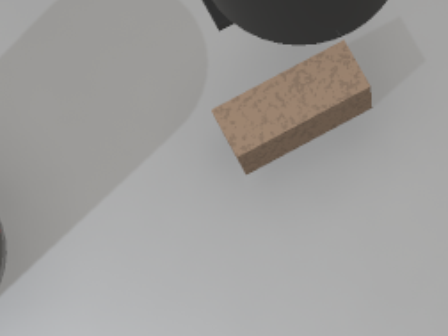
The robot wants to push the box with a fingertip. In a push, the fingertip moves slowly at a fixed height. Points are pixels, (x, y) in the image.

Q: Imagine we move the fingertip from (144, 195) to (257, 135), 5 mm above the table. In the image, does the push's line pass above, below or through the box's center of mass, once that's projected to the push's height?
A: Through it

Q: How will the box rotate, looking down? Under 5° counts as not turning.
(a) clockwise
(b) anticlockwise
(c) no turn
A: c
